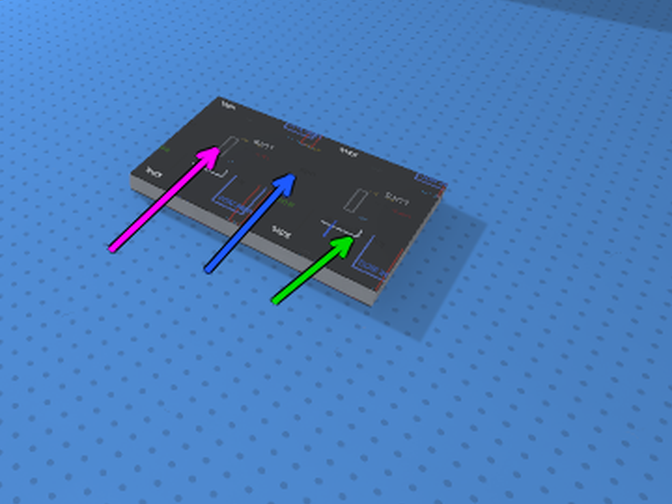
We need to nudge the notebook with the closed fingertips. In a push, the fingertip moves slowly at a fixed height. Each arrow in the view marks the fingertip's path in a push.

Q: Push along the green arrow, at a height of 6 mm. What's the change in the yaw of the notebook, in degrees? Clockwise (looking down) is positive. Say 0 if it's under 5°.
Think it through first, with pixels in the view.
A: The push goes from (275, 300) to (349, 239).
In the view, it goes mostly right.
The center of mass is at (283, 186).
The push's line passes below the center of mass.
Pushing right, below the center of mass, turns it counterclockwise.
Answer: -19
